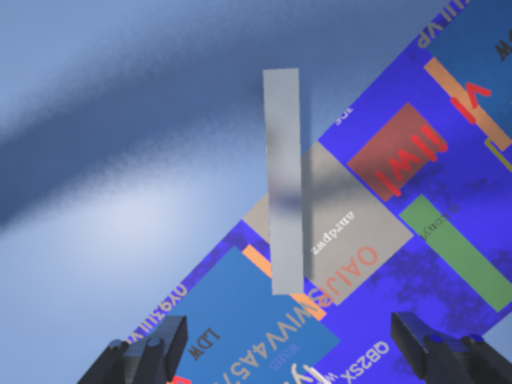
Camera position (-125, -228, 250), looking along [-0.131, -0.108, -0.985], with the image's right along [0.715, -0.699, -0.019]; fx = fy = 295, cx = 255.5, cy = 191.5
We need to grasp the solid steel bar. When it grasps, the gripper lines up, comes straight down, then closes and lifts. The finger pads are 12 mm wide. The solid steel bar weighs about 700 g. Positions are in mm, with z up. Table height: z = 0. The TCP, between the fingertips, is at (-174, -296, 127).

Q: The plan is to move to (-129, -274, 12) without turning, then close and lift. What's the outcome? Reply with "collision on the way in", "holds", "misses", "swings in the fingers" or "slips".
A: holds

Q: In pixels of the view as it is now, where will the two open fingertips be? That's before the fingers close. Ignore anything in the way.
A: (240, 187) and (354, 184)

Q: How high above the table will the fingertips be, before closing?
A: 12 mm

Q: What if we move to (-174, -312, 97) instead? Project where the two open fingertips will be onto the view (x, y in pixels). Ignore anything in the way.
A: (221, 314) and (387, 311)

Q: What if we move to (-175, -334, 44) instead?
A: (250, 293) and (375, 290)

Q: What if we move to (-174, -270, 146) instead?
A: (126, 315) and (368, 310)

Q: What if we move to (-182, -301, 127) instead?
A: (183, 344) and (383, 341)
